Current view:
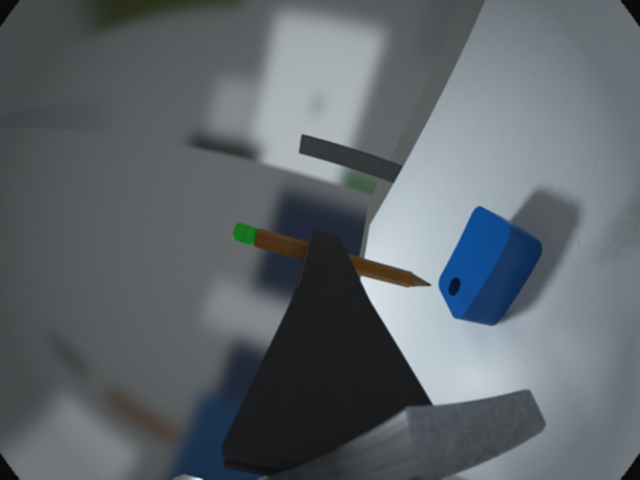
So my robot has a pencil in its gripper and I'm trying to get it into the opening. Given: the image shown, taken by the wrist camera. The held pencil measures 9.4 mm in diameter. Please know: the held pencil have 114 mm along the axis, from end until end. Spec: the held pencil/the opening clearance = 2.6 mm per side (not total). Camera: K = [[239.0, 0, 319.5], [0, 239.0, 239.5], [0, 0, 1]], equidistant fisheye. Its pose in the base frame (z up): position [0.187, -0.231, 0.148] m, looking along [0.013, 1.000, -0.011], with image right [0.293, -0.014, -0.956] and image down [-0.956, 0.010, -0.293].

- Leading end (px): (431, 285)
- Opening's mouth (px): (454, 286)
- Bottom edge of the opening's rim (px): (451, 295)
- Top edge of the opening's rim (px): (456, 277)
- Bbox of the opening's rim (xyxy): [448, 277, 459, 295]
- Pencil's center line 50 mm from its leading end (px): (356, 265)
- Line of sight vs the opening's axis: 55.4°
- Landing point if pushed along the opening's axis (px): (475, 297)
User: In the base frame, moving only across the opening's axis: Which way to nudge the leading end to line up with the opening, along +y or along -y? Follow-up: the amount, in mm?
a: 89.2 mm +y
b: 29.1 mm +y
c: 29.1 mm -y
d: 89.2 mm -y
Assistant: b
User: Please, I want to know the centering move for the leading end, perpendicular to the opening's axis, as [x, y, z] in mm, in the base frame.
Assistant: [3.0, 29.1, 0.0]
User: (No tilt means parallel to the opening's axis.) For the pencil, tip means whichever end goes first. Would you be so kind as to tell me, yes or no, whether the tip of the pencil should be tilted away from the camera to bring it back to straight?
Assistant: No
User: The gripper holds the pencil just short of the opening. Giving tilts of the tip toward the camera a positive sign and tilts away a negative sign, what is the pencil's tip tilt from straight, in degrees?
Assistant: -7.9°
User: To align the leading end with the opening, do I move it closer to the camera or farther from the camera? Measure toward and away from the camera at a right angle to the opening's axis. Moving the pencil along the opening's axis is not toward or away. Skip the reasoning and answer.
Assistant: Farther
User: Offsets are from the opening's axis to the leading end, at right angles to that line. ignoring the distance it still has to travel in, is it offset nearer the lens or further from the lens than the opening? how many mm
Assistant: nearer the lens, 29.1 mm
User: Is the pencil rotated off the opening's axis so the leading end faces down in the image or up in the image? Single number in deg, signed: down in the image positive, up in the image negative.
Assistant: -1.0
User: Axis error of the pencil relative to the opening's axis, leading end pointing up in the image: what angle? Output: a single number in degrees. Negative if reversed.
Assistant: 1.0
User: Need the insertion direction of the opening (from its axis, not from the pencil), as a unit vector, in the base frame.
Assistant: [0.00, 0.00, -1.00]
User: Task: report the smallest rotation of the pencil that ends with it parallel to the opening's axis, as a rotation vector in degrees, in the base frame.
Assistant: [-8, 1, 0]
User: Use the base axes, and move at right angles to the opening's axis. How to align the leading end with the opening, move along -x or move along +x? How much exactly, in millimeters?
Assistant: +x, 3.0 mm
